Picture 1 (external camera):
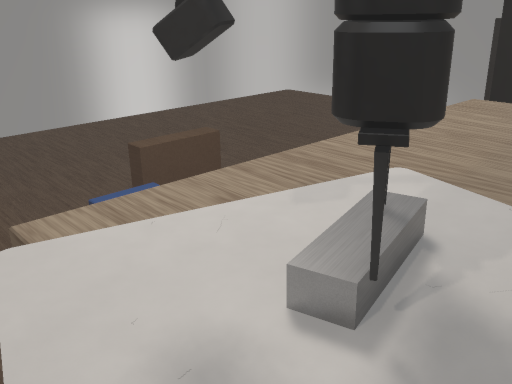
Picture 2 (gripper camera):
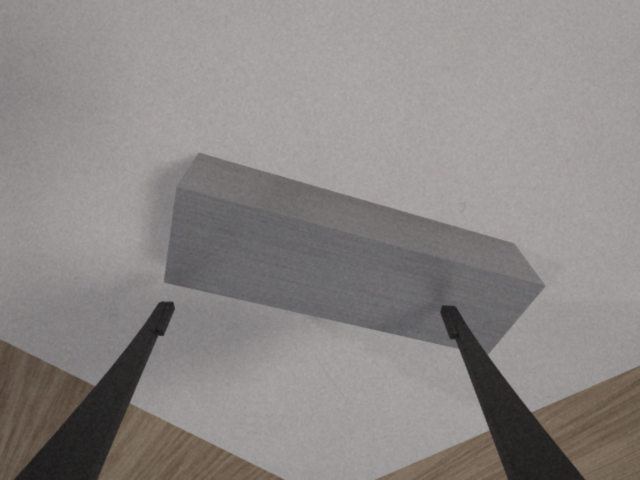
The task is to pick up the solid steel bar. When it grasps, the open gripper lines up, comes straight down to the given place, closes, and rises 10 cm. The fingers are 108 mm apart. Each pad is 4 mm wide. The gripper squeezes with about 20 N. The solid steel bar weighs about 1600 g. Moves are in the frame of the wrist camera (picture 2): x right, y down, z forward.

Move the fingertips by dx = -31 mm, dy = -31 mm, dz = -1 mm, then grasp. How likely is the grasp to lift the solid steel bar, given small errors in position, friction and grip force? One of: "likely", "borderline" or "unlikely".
unlikely

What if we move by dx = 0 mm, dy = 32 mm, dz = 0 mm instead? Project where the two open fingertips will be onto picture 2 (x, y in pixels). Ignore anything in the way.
(174, 382) and (440, 385)
